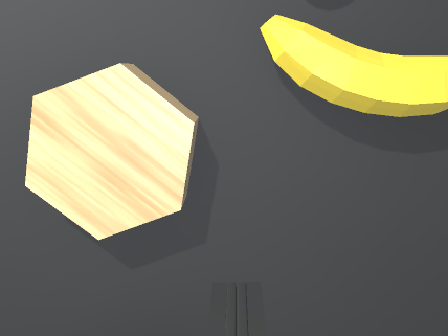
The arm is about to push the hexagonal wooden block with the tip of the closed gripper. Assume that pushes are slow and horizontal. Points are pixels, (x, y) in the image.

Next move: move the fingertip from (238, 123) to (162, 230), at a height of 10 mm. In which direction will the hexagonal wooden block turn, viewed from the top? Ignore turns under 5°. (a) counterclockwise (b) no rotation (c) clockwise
c
